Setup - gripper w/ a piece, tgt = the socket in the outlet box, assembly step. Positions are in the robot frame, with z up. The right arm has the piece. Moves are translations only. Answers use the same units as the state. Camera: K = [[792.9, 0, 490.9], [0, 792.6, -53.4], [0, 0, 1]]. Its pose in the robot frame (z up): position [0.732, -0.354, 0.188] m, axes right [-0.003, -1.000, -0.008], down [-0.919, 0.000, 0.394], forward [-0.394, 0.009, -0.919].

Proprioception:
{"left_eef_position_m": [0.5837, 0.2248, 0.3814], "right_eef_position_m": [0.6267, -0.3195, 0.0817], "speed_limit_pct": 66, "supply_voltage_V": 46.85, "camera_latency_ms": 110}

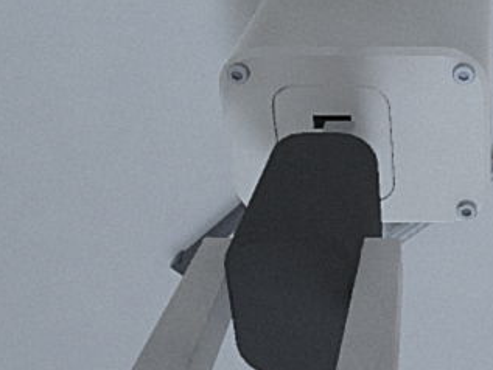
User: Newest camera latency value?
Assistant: 110 ms
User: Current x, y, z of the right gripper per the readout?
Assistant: [0.6267, -0.3195, 0.0817]
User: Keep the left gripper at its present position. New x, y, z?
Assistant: [0.5837, 0.2248, 0.3814]
